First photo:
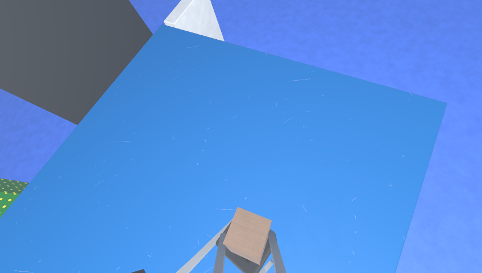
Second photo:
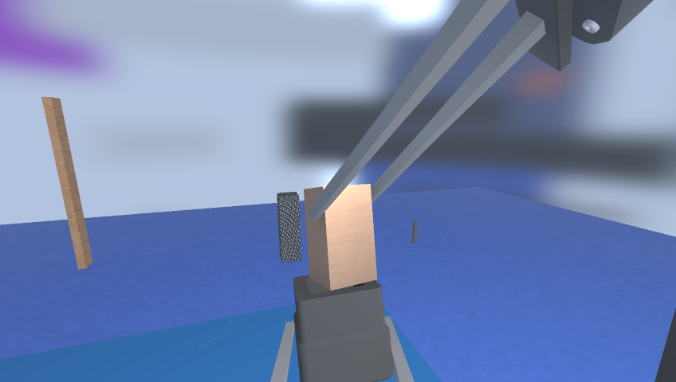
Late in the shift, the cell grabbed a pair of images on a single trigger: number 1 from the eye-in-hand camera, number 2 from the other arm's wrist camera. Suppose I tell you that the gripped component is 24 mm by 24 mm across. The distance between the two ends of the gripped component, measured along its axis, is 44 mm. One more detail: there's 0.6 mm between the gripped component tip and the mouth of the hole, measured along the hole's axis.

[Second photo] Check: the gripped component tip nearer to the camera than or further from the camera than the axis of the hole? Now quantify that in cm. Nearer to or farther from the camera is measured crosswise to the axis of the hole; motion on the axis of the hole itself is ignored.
0.12 cm further
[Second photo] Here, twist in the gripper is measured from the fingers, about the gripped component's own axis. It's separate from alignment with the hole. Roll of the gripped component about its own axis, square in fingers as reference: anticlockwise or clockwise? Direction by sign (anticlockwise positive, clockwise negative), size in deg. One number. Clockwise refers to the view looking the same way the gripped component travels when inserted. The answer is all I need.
-25
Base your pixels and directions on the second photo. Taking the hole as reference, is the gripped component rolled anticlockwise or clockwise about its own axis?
anticlockwise
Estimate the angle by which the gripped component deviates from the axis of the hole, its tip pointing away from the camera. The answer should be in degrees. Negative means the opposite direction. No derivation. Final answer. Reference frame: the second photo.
0
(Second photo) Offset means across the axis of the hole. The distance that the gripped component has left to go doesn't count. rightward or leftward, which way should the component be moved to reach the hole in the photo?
leftward
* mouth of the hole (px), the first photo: [245, 239]
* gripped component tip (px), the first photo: [250, 242]
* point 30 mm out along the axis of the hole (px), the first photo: [242, 231]
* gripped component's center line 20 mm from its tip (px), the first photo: [249, 238]
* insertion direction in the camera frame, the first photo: [0.10, 0.59, 0.80]
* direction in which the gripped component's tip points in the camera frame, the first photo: [0.08, 0.57, 0.82]
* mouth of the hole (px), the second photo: [333, 281]
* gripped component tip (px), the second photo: [342, 278]
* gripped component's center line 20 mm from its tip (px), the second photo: [339, 237]
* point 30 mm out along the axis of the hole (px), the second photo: [326, 218]
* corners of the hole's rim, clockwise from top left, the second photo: [305, 278], [351, 271], [364, 285], [310, 294]
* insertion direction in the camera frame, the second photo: [0.10, 0.99, -0.01]
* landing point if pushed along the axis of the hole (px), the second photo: [342, 279]
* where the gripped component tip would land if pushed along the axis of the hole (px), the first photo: [250, 242]
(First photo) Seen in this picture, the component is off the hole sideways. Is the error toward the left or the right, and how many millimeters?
Toward the right, 3.9 mm
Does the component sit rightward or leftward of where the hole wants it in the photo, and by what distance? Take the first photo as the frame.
Rightward, 3.9 mm
